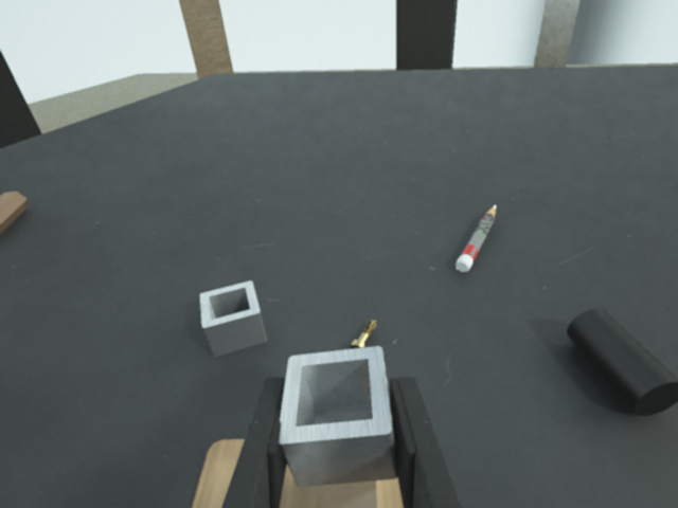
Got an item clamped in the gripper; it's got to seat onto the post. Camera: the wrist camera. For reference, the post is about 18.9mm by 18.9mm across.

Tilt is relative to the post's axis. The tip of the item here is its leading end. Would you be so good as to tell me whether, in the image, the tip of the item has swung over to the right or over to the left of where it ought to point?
It has swung 5° over to the right.
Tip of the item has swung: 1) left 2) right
2
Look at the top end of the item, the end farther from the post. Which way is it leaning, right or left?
Left
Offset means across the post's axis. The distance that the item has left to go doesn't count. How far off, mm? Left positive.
-1 mm
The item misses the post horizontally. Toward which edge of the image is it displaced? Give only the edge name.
right
